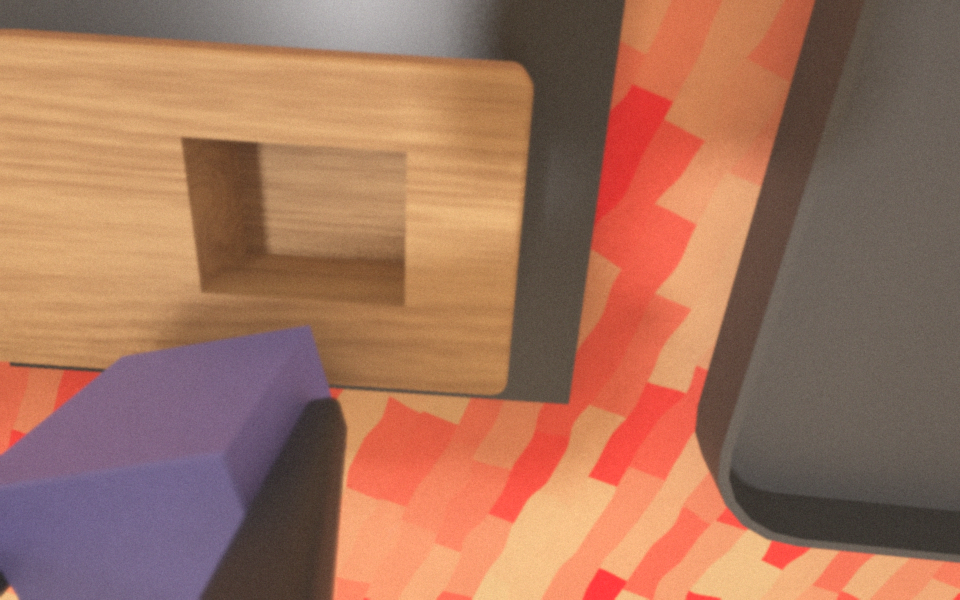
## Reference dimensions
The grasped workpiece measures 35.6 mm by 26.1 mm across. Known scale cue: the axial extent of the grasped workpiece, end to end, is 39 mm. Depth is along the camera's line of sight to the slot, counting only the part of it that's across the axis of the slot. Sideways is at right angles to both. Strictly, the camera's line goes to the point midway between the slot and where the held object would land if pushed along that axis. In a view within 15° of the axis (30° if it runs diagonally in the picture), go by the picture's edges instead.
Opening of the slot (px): (298, 225)
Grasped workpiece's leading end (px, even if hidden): (238, 401)
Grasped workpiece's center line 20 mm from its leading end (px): (191, 466)
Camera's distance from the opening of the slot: 11.5 cm
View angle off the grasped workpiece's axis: 37°
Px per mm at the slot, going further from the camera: 5.1
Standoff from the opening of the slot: 7 mm

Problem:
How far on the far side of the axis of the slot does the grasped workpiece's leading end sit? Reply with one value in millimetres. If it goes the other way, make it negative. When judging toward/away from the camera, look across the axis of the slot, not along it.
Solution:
33

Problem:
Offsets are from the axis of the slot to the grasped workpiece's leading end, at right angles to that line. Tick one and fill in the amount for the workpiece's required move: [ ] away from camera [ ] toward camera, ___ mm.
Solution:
Toward camera, 33 mm

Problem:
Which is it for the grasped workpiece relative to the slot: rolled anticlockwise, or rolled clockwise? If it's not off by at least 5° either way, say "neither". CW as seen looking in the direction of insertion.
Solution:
Anticlockwise

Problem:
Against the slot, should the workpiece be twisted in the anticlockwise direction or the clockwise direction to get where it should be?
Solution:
clockwise

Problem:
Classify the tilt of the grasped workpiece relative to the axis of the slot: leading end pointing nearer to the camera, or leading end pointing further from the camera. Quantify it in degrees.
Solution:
Further, 2°

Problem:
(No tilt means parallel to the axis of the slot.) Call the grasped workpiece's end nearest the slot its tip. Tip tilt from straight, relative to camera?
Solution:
2° away from the camera.
